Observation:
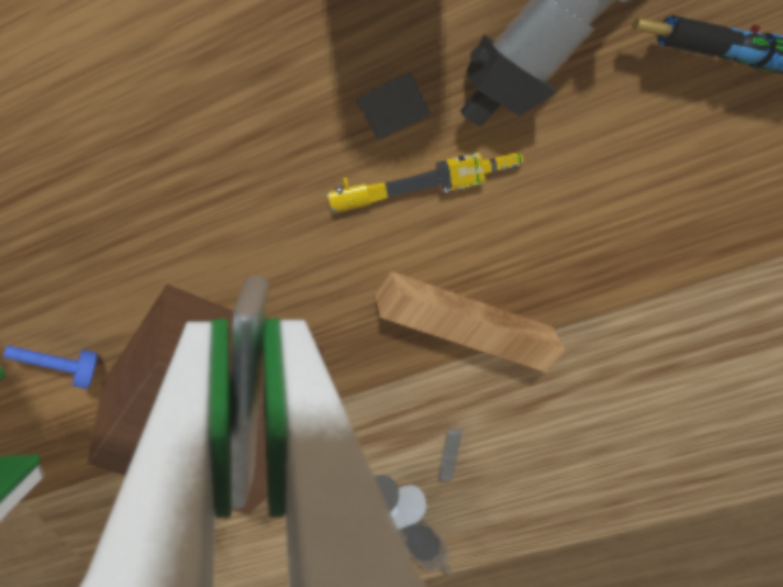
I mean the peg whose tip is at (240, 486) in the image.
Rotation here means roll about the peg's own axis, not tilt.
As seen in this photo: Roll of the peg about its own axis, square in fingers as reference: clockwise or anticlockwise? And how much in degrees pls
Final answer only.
Clockwise, 15°
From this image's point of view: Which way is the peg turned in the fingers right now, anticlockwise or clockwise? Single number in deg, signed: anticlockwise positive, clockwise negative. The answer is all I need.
-15
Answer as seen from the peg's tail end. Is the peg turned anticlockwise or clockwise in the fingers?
Clockwise
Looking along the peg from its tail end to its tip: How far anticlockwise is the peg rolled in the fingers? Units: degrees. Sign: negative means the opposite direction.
-15
